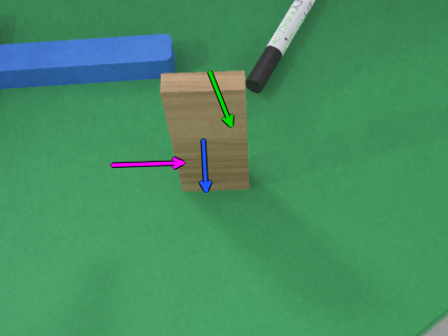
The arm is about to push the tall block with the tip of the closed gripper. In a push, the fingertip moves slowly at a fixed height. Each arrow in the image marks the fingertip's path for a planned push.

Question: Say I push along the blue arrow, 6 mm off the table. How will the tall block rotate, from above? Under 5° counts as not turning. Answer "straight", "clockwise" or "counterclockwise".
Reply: counterclockwise
